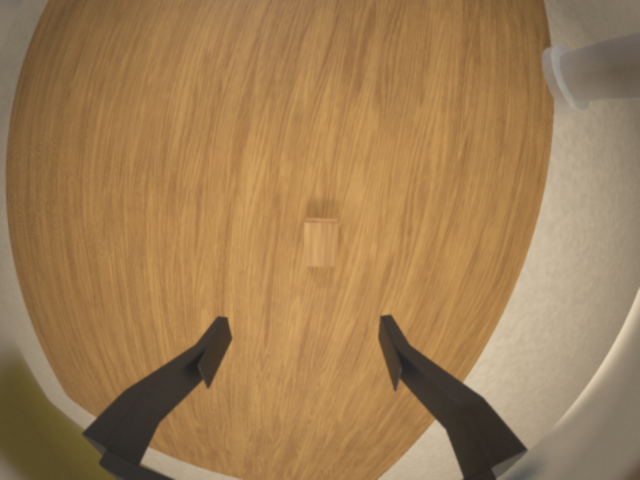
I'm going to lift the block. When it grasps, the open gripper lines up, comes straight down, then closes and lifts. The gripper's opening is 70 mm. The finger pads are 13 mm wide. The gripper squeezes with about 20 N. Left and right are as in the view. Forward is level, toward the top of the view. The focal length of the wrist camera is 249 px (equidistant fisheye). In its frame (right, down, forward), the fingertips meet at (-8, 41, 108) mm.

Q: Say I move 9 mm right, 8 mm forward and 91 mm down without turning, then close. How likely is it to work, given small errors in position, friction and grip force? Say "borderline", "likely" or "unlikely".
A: borderline

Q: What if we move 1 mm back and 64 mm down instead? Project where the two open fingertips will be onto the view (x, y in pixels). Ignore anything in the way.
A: (259, 277) and (359, 275)

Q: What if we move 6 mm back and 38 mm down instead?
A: (250, 300) and (364, 299)

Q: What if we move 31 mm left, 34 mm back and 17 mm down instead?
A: (202, 352) and (313, 358)

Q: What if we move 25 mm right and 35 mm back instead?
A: (286, 381) and (414, 373)
